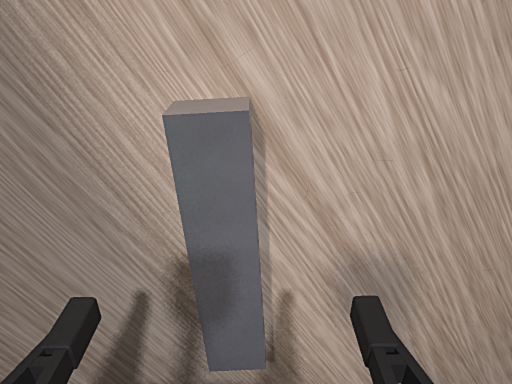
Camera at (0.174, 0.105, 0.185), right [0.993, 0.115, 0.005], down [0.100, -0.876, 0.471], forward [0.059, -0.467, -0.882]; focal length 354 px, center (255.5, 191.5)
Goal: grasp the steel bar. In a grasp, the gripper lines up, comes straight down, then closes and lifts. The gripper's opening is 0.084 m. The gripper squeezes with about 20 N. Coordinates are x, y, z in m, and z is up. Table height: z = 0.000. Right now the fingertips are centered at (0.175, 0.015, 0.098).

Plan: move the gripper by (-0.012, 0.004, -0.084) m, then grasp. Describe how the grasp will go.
It swings in the fingers, since they grip too far from its center of mass.
